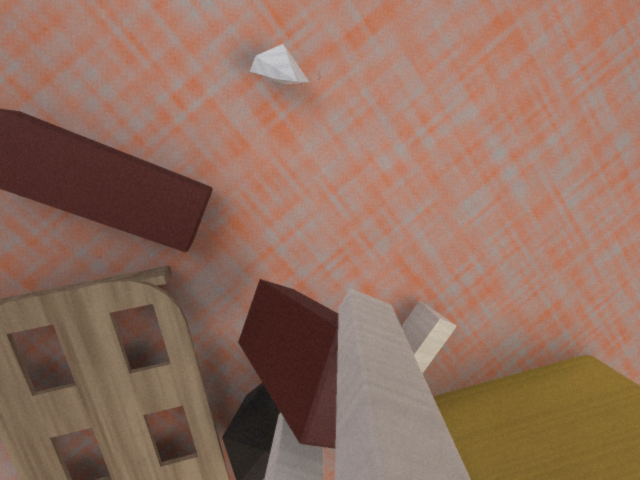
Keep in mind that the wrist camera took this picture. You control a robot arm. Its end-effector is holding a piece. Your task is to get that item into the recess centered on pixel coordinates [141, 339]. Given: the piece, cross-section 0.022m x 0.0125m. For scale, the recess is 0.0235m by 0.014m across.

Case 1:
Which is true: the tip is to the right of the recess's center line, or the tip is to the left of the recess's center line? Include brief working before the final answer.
Tip at (265, 314), recess at (141, 339)
Gap along the axis ≈ 6.1 mm
Pushed straight in, it lands at (265, 307)
Its miss has a component of 113.5 px to the right
Scale that way ≈ 2.96 px/mm
Offset = 113.5 / 2.96 = 38.3 mm
=> Right
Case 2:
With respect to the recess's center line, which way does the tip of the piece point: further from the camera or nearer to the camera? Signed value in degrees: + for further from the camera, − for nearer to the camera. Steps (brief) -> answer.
Tip at (265, 314)
50 mm back along its center line: (322, 367)
If it were straight, that would be at (276, 413)
The difference has a component of 47.5 px nearer to the camera
At about 4.16 px/mm, that's 47.5 / 4.16 = 11.4 mm
Its tail end leans asin(11.4 / 50) = 13° that way, so its tip points further from the camera
=> 13
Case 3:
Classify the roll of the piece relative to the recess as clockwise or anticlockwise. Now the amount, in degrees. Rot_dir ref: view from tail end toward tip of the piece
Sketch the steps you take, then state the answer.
Across its tip, its midline runs from (255, 343) to (275, 285)
Matched to the recess, that would run from (272, 342) to (259, 285)
So it's rolled about 32° clockwise
=> Clockwise, 32°
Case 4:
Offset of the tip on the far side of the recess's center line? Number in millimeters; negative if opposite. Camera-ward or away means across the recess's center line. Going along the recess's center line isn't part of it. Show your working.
Tip at (265, 314), recess at (141, 339)
Gap along the axis ≈ 6.1 mm
Pushed straight in, it lands at (265, 307)
Its miss has a component of 52.8 px nearer to the camera
Scale that way ≈ 2.67 px/mm
Offset = 52.8 / 2.67 = 19.8 mm
=> -19.8
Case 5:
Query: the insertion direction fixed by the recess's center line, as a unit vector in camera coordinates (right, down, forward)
[-0.18, -0.24, 0.95]
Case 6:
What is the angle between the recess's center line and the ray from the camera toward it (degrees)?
31°
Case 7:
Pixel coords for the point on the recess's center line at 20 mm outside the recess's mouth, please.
(122, 372)
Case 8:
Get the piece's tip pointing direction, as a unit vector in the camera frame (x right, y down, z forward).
[-0.38, -0.05, 0.92]
